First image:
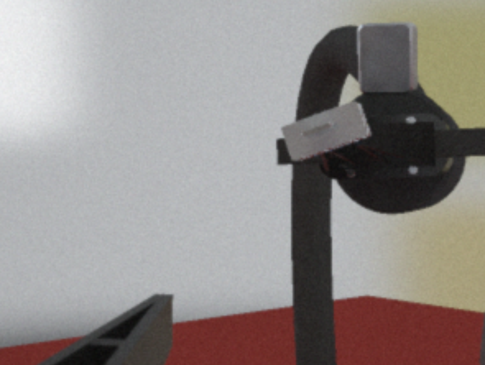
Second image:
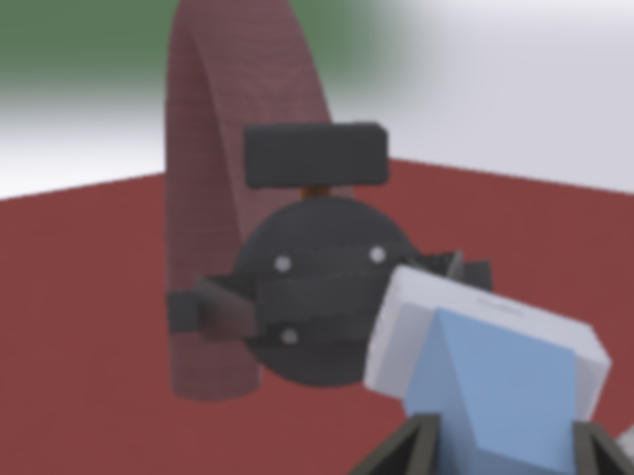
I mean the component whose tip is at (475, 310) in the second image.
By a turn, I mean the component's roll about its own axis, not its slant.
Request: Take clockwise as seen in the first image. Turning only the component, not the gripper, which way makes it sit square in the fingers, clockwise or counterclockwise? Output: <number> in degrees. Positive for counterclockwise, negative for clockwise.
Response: -16
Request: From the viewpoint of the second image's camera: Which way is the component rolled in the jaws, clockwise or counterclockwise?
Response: Clockwise
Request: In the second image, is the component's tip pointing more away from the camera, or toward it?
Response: Away
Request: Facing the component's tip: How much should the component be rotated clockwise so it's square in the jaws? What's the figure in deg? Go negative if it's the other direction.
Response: 16
